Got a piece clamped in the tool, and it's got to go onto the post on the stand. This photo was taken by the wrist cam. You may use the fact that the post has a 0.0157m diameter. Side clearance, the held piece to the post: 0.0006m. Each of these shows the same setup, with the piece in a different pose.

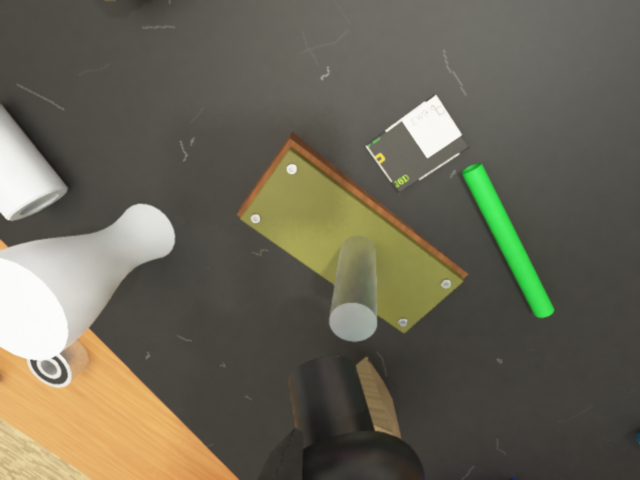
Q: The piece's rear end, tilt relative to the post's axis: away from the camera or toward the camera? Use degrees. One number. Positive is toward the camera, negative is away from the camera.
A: -16.9
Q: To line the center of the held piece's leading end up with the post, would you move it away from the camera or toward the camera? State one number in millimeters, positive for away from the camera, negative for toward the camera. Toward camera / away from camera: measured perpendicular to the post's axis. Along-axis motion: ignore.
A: -10.6
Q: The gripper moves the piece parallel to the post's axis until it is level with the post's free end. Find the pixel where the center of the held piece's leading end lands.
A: (326, 344)

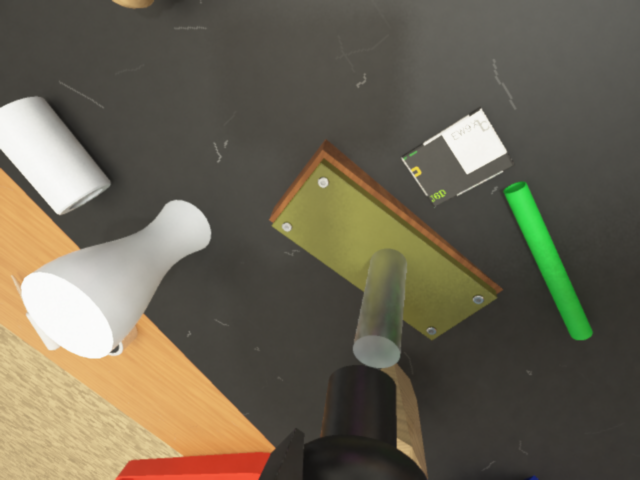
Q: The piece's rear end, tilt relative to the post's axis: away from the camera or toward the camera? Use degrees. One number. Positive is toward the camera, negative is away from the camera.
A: -3.5
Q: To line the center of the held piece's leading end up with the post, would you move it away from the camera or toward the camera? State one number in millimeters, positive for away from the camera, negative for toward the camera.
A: -3.7
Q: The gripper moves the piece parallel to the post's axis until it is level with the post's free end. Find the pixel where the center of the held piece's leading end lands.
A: (366, 357)

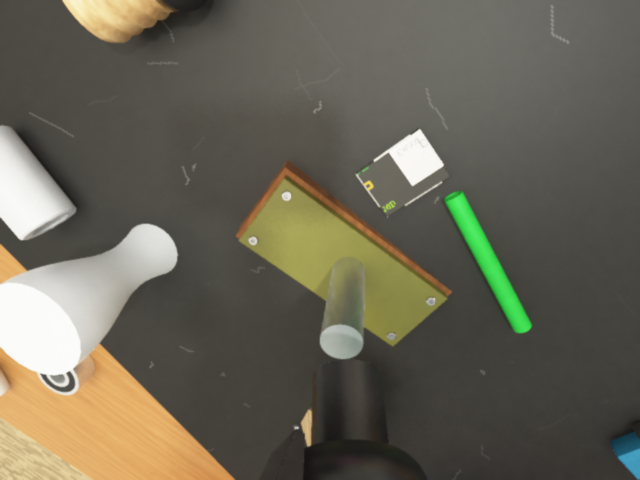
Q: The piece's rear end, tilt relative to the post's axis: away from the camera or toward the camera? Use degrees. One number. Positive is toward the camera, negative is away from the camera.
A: -18.2
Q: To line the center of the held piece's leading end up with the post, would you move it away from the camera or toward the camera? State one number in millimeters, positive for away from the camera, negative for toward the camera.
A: 3.5
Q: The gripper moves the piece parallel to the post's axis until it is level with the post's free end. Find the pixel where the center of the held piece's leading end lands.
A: (349, 335)

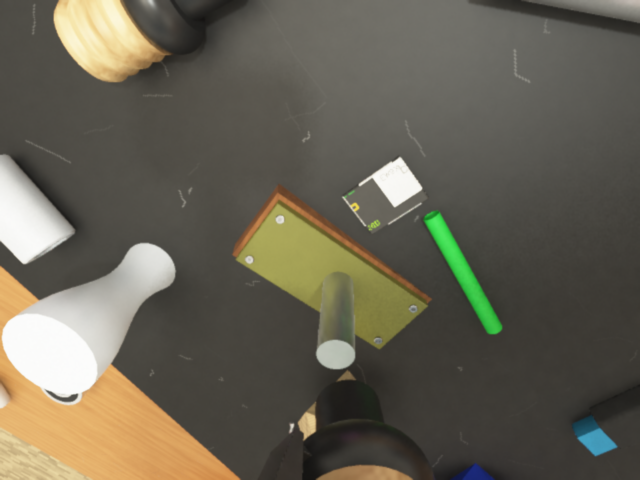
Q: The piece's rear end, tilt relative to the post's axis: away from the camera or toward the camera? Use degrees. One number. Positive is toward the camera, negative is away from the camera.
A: 11.6
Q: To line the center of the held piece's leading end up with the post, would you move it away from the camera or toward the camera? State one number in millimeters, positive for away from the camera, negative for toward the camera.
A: 5.9
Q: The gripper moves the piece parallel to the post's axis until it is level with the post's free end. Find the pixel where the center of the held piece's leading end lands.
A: (347, 344)

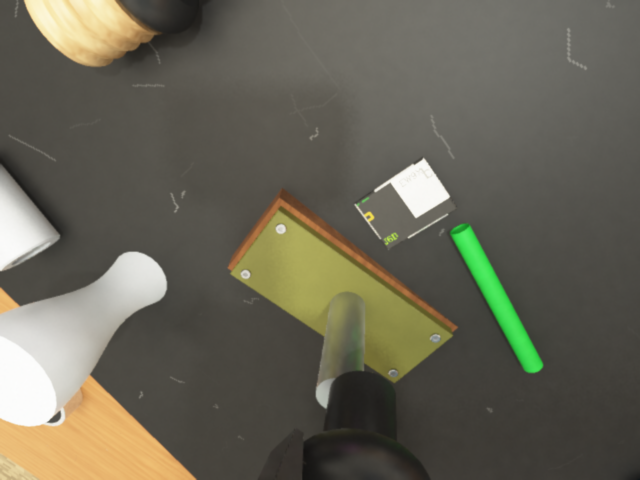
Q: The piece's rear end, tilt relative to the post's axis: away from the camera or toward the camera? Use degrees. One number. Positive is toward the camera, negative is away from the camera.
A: -2.3
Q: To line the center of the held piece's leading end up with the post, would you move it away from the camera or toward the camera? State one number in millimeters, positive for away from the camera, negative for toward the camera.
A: 2.5
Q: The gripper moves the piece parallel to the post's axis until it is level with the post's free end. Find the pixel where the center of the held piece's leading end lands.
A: (362, 392)

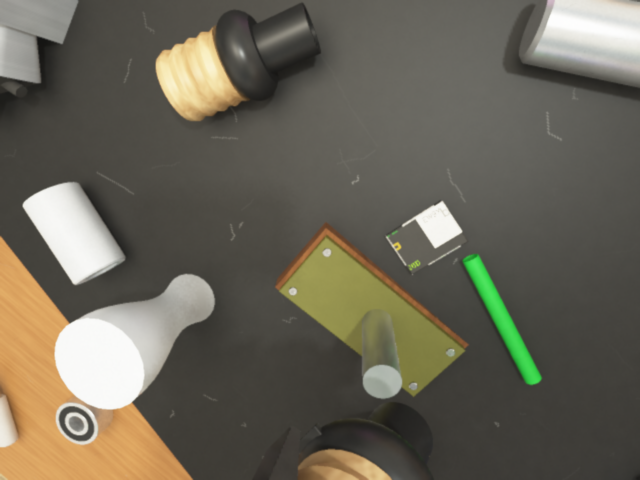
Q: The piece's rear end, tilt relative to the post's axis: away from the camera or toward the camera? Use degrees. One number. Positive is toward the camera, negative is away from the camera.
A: 13.4
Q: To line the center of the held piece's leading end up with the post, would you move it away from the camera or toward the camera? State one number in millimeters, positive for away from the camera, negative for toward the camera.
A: 2.3
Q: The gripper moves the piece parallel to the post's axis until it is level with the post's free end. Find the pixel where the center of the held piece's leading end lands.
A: (392, 376)

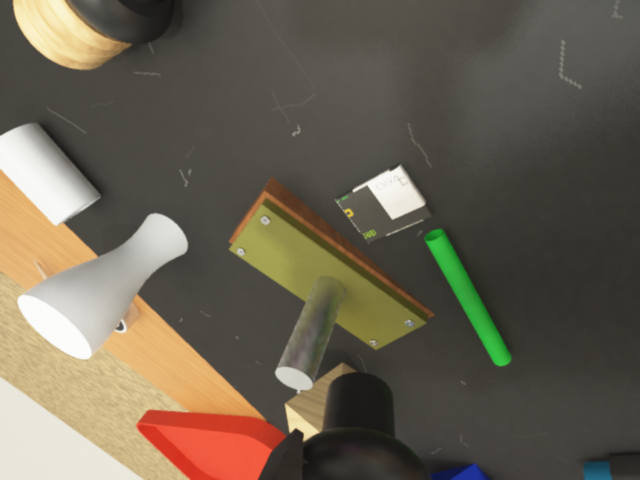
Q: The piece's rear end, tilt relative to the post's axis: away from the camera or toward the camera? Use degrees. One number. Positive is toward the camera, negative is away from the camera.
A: 17.2
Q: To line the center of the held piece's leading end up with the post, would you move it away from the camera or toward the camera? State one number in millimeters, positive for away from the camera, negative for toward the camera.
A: 25.2
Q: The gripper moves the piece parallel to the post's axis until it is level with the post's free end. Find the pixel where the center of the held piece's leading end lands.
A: (366, 369)
